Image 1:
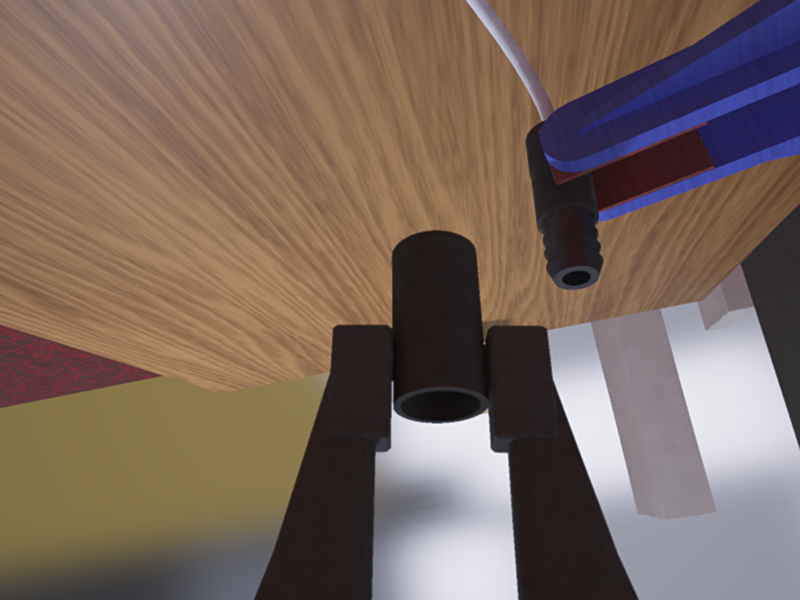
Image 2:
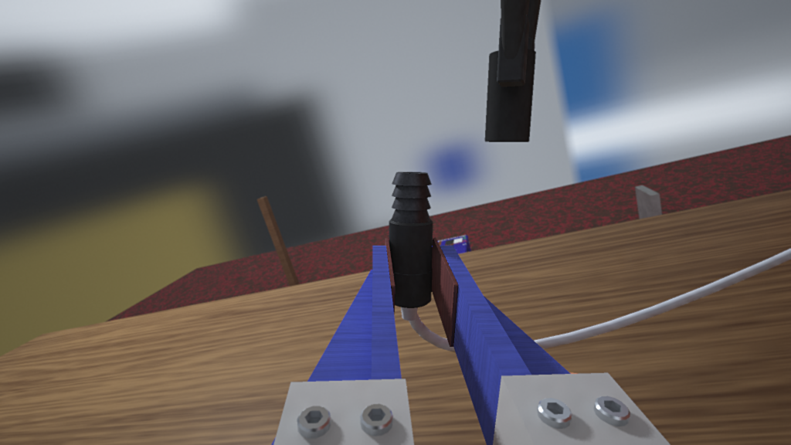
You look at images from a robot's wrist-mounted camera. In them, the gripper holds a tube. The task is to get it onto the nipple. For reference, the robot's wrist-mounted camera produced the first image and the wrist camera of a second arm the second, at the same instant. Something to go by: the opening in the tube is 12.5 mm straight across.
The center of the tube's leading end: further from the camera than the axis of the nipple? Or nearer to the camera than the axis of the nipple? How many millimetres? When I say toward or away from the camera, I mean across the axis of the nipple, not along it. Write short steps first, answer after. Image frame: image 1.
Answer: Image 1: leading end at (433, 254), nipple at (576, 278)
Image 2: leading end at (506, 141), nipple at (411, 172)
Let g be the gap along the axis, d the offset away from image 1's camera, and s the offset to the right in image 1
s ≈ -26.3 mm
In image 1 it looks -8.0 mm out along the axis: 0.85 g + 0.52 d + 0.05 s = -8.0
In image 2 it looks 32.6 mm across the axis (right is positive): -0.99 d - 0.17 s = 32.6
Solving: g = 9.5 mm, d = -28.4 mm
So: 28.4 mm nearer
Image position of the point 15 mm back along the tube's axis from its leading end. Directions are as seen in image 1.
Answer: (437, 329)
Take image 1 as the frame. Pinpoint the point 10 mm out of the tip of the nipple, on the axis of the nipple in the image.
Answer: (582, 319)
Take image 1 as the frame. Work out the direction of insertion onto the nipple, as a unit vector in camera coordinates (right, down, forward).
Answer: [0.00, -0.86, 0.51]
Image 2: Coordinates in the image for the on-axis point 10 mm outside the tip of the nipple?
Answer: (412, 138)
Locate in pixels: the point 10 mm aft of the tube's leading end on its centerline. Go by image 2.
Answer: (508, 111)
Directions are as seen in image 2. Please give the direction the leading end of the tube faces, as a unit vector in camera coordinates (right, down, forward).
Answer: [-0.01, 0.98, 0.20]
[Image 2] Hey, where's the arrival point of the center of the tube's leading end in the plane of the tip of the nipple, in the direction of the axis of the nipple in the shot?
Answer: (504, 170)
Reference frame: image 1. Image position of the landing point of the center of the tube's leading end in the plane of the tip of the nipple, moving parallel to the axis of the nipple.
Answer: (432, 210)
